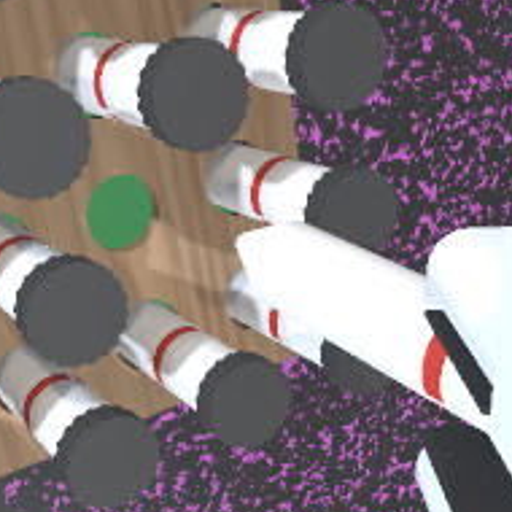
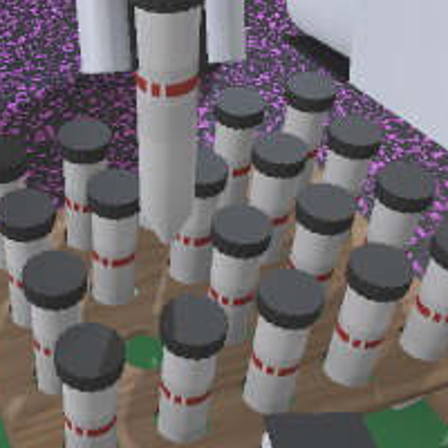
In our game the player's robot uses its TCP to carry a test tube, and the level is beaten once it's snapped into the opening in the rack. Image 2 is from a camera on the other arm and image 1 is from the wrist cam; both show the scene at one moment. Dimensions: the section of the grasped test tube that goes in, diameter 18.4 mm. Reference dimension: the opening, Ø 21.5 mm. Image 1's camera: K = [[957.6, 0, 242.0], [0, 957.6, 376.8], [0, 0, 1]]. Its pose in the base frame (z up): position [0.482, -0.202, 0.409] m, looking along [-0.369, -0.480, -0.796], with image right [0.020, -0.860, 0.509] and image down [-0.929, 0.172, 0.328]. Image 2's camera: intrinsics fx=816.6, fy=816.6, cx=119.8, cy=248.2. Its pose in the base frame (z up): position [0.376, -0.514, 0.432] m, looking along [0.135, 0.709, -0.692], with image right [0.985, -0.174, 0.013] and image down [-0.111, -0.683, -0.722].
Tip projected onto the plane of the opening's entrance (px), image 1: (128, 193)
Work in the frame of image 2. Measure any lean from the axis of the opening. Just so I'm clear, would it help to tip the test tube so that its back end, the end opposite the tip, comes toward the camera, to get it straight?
No
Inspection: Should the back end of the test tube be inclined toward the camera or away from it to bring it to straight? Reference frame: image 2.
The back end should be inclined 2.4° away from the camera.
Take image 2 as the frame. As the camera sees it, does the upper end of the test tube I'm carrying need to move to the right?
Yes
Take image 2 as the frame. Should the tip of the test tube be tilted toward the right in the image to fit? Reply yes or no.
no
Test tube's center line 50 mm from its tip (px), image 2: (167, 127)
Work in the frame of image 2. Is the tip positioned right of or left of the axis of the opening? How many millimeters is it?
Right, 5.6 mm
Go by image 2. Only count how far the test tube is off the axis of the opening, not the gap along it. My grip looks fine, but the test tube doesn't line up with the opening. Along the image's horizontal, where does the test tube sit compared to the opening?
To the right of it.
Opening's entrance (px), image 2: (145, 348)
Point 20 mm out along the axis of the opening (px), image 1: (155, 228)
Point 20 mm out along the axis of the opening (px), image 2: (147, 316)
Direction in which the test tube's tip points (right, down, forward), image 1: [-0.53, -0.38, 0.76]
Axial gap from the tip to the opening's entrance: 61.7 mm
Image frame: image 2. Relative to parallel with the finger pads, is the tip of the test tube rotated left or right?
Right
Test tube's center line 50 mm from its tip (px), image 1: (393, 318)
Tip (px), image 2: (167, 239)
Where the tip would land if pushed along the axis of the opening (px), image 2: (159, 349)
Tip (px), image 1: (244, 242)
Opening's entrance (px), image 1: (123, 213)
